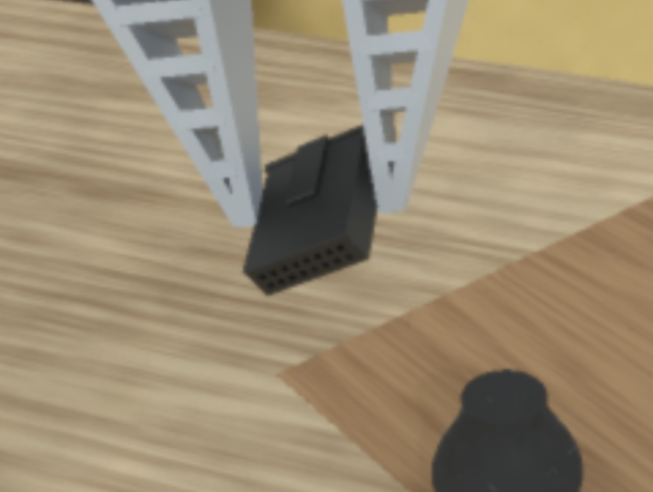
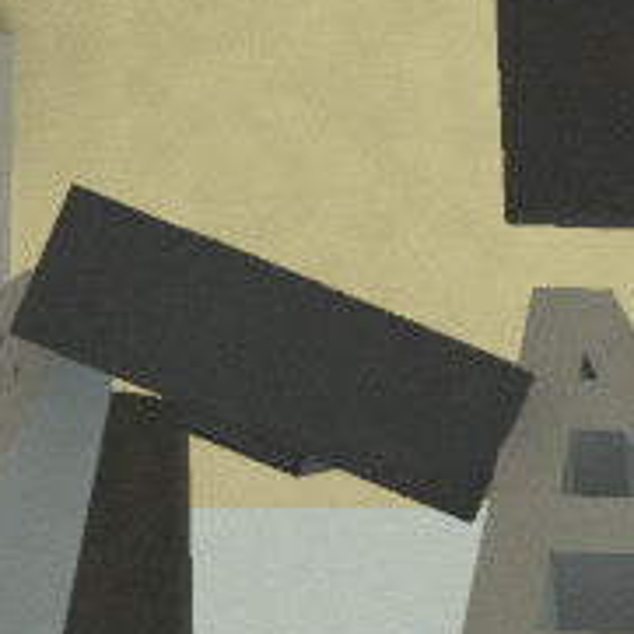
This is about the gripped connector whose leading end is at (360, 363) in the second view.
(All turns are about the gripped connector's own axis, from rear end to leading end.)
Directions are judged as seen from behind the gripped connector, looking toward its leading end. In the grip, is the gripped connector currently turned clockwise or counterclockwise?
Clockwise
